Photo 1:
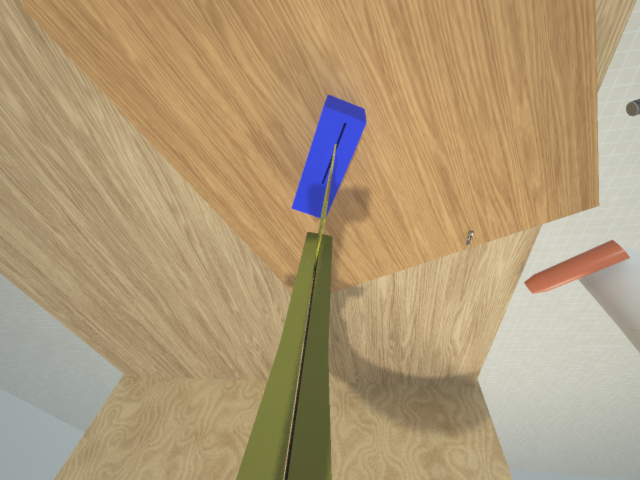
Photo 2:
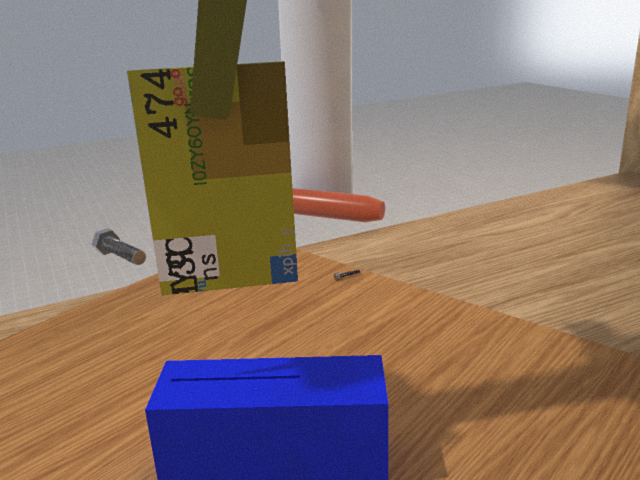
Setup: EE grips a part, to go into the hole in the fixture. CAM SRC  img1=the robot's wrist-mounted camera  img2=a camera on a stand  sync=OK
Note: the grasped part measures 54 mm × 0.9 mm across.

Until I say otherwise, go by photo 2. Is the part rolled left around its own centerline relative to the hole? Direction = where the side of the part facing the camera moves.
No
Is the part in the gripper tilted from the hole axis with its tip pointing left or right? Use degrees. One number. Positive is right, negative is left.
0
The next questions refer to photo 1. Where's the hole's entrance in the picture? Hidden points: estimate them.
(333, 155)
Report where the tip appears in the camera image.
(328, 181)
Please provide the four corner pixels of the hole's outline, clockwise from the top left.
(344, 123), (346, 123), (323, 183), (321, 183)
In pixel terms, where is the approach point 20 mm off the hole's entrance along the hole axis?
(331, 165)
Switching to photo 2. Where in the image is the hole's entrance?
(235, 378)
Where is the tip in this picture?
(230, 288)
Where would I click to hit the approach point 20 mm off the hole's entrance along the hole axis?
(230, 337)
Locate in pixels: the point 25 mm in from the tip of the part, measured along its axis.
(224, 229)
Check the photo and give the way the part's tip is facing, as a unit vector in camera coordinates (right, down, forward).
[0.04, 0.92, 0.38]
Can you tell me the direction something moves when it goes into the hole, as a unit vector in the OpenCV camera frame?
[0.04, 0.92, 0.38]
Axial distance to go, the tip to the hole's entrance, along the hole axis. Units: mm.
42.8 mm
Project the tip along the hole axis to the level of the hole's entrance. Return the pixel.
(240, 378)
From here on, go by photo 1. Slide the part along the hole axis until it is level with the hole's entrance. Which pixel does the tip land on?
(332, 158)
